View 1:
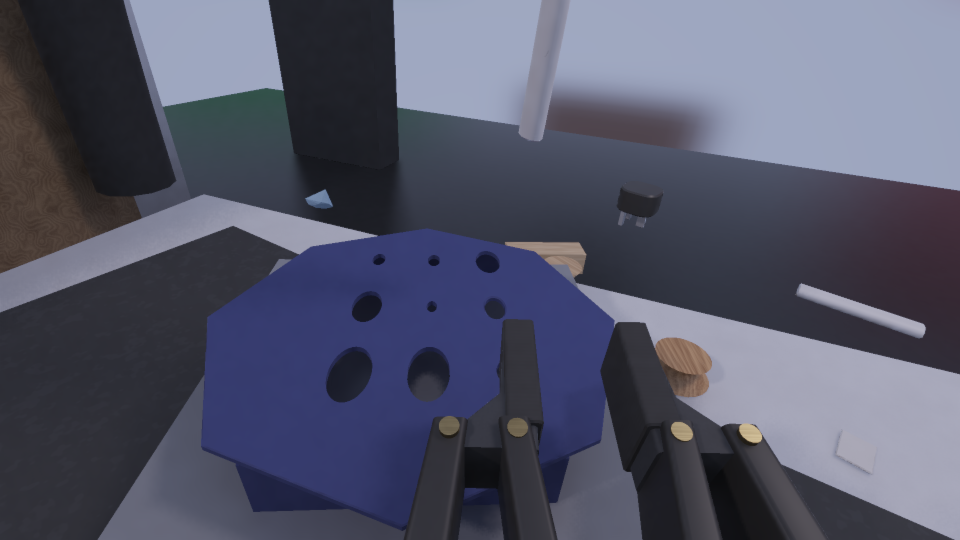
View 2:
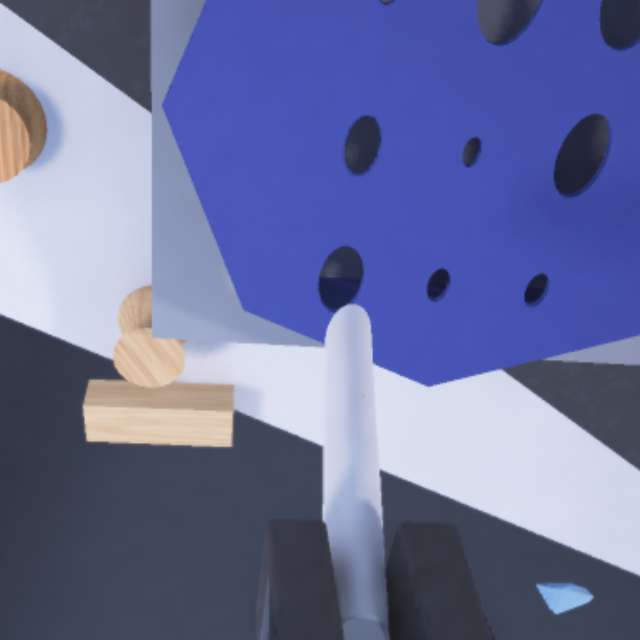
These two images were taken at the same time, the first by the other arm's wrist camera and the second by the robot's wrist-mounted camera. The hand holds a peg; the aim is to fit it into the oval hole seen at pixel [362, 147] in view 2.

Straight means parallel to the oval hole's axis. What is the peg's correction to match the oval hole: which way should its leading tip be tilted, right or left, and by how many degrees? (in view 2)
Left, 4 degrees
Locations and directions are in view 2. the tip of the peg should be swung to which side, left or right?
left
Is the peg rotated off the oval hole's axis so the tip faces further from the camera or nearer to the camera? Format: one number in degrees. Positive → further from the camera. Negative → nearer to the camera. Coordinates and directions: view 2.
+1
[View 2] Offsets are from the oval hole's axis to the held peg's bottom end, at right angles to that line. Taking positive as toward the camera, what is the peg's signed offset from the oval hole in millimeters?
-6.8 mm
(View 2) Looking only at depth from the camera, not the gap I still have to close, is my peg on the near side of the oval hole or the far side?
It's on the far side.
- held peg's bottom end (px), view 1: (530, 136)
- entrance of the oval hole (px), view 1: (494, 307)
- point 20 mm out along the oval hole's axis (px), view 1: (498, 271)
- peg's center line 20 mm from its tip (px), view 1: (540, 83)
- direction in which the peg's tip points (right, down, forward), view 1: [-0.13, 0.85, 0.52]
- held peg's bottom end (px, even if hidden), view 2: (347, 336)
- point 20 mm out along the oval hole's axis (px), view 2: (370, 178)
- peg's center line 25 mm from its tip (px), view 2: (349, 409)
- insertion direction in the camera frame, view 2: [0.07, -0.65, 0.76]
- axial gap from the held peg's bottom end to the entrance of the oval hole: 78.2 mm
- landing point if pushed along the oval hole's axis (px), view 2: (325, 180)
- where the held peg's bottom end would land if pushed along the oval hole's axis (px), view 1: (510, 295)
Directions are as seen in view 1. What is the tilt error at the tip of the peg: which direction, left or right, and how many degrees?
Left, 4°
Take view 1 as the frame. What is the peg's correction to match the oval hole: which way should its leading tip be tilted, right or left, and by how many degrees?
Right, 4 degrees
